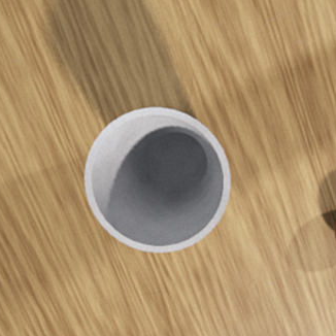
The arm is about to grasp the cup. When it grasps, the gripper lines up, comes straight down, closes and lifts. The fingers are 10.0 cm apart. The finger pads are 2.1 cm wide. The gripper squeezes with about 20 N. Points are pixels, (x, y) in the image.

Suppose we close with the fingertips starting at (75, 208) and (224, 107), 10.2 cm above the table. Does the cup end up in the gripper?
Yes
